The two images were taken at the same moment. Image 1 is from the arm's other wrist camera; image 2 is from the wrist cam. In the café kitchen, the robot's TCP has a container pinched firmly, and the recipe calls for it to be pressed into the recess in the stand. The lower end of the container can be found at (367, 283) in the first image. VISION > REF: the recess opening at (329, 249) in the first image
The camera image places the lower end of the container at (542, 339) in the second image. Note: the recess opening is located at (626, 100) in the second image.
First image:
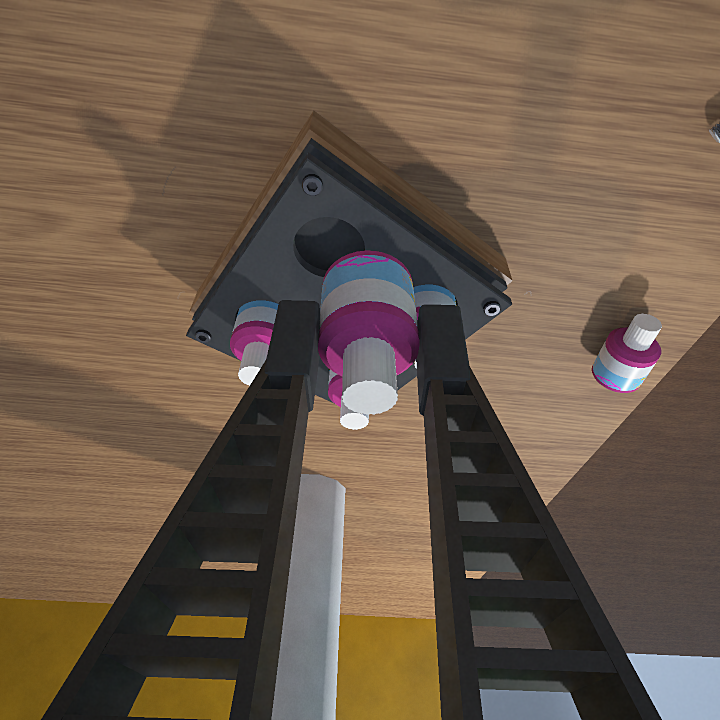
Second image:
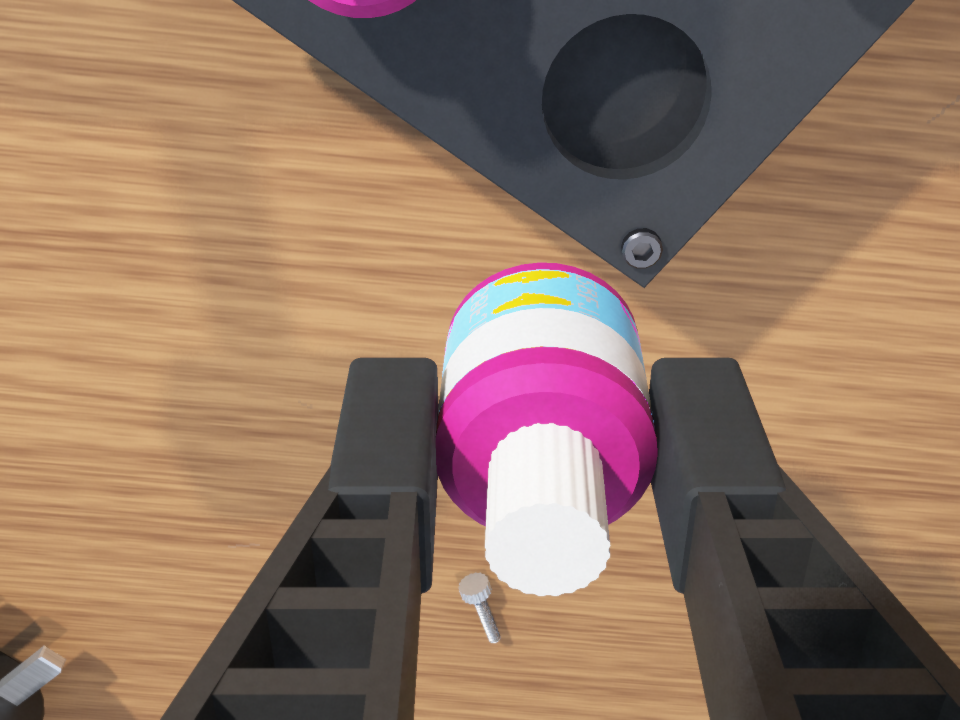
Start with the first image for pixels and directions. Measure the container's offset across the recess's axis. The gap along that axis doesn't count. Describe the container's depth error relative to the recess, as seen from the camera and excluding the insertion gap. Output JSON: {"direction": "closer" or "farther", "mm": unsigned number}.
{"direction": "closer", "mm": 18}
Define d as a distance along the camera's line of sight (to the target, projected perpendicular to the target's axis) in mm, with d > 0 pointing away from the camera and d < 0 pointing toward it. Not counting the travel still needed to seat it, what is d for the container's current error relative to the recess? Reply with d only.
-18
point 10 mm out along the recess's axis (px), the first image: (327, 267)
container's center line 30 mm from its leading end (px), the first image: (369, 371)
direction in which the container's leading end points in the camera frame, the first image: [-0.01, -0.74, 0.67]
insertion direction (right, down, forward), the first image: [0.02, -0.75, 0.67]
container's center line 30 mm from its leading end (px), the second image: (546, 499)
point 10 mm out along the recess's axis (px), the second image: (634, 124)
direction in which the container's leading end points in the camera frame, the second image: [0.04, -0.54, 0.84]
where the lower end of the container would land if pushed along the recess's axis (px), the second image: (532, 207)
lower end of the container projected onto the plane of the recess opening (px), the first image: (368, 204)
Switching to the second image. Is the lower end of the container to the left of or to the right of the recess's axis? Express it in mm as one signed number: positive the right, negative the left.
-16
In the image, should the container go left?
No
